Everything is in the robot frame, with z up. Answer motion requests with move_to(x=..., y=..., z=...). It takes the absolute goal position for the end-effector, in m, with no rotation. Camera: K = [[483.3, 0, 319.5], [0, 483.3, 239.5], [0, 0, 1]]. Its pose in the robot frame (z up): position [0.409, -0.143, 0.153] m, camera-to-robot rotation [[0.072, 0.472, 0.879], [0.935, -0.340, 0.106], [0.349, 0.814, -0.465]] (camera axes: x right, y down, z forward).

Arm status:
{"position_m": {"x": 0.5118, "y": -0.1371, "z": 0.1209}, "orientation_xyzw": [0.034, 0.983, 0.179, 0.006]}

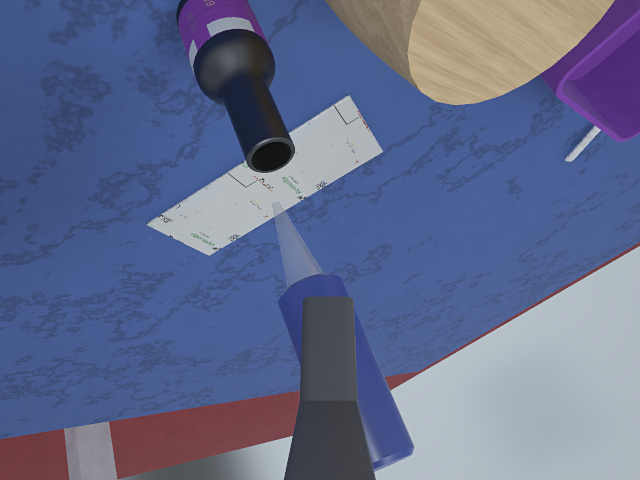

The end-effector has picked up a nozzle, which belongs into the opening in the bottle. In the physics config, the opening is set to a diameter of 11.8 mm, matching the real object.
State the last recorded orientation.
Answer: [0.034, 0.983, 0.179, 0.006]
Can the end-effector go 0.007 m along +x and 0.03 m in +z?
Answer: move_to(x=0.5188, y=-0.1371, z=0.1509)
